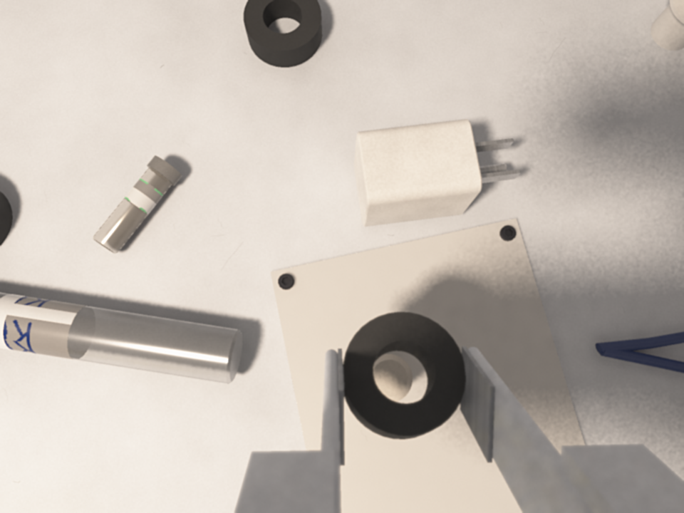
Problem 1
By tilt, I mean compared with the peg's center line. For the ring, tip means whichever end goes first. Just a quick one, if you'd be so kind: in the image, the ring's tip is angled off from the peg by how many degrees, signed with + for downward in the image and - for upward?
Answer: +10°

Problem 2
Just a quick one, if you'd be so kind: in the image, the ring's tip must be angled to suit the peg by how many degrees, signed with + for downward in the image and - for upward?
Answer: -10°

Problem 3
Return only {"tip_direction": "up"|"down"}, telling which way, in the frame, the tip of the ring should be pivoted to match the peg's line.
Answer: {"tip_direction": "up"}
